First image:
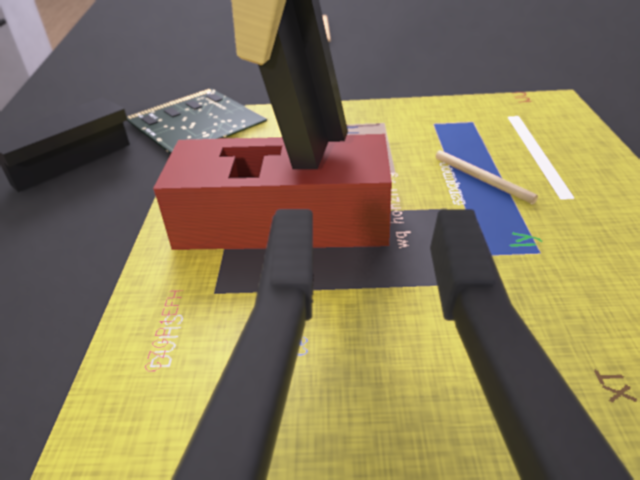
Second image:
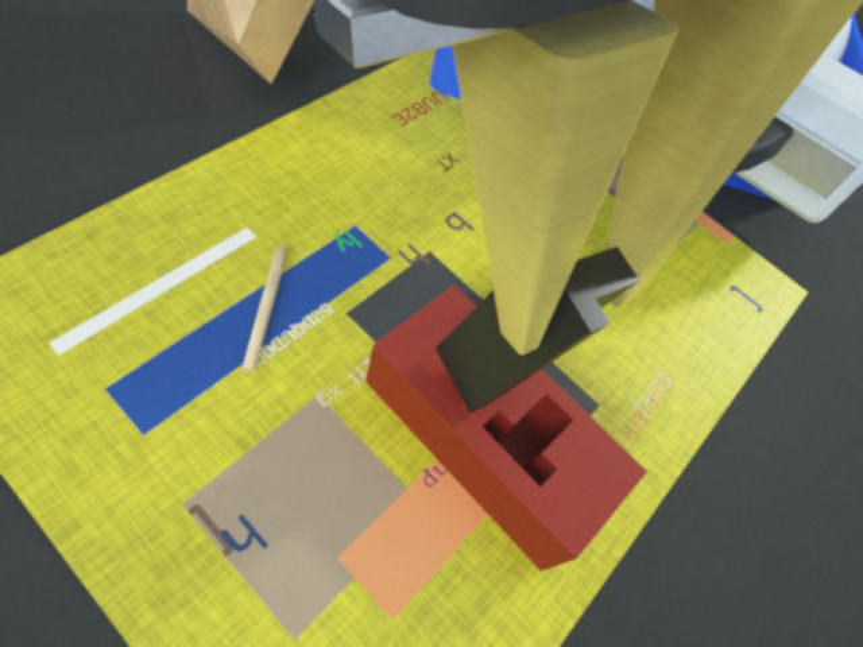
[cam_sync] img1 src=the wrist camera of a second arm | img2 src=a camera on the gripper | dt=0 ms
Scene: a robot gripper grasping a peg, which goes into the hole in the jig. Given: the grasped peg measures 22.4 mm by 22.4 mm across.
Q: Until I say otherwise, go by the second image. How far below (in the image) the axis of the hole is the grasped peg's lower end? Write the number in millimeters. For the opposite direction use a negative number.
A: -18
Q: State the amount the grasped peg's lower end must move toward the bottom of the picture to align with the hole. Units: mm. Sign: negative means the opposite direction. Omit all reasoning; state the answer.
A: 18
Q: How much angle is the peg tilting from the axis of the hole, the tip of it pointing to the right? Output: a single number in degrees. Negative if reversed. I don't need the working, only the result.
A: -12
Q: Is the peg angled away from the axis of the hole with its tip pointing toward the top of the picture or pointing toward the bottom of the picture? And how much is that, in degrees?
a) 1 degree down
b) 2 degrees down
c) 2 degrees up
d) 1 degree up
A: c
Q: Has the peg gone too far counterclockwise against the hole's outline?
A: No
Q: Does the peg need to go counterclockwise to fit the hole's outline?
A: Yes
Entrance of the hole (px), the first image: [248, 161]
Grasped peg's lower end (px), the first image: [313, 150]
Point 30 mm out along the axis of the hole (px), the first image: [236, 85]
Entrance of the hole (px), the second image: [536, 430]
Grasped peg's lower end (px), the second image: [480, 368]
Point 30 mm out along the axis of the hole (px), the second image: [575, 392]
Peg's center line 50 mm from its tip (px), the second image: [575, 292]
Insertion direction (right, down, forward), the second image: [-0.19, 0.49, 0.85]
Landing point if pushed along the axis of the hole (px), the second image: [477, 373]
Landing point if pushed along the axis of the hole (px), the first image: [313, 159]
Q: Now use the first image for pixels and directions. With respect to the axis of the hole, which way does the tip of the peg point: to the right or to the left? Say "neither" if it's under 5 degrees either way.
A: Right
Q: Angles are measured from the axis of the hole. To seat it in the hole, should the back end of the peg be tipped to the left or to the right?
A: right
